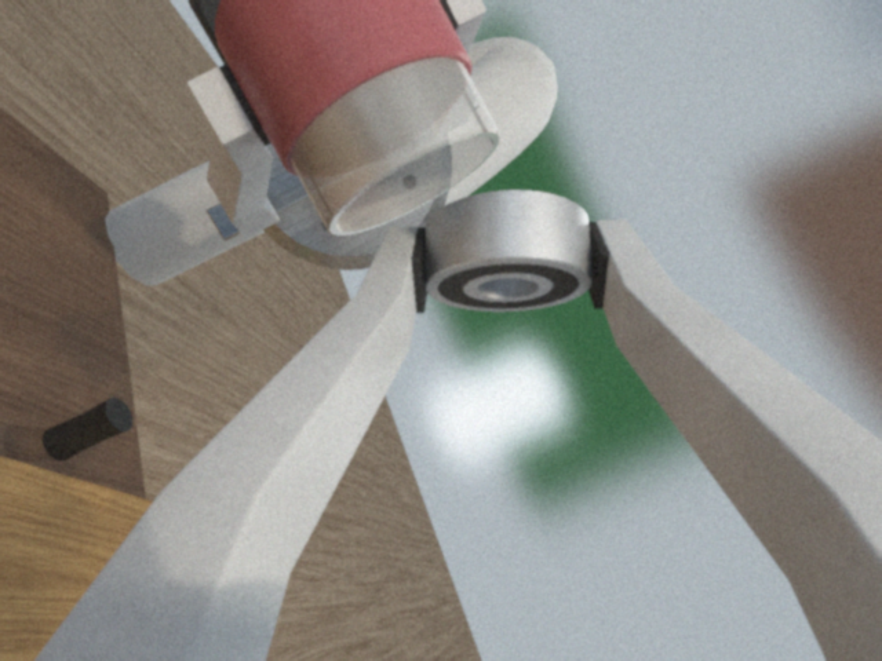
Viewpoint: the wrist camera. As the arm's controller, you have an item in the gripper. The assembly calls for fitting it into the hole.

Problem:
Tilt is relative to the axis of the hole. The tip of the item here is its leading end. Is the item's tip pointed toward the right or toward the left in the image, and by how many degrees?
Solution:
Toward the right, 24.9°

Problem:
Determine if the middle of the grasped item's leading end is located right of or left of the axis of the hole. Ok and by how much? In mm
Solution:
right, 11.7 mm

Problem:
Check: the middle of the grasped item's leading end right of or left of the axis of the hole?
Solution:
right

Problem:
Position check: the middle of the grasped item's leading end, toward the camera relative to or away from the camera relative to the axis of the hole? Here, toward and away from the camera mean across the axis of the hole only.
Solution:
away

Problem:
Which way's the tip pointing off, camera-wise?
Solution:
Away from the camera.

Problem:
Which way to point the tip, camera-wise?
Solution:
Toward the camera.
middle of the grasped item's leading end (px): (505, 229)
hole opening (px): (415, 187)
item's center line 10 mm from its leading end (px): (507, 275)
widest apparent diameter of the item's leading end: 162 px
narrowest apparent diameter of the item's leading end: 68 px
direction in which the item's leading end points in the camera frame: [0.00, -0.97, 0.25]
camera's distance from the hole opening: 11.1 cm
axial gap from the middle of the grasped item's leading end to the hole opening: 14.3 mm
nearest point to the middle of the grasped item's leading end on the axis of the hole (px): (451, 253)
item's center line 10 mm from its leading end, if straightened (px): (528, 272)
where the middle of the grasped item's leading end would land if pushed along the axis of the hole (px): (472, 168)
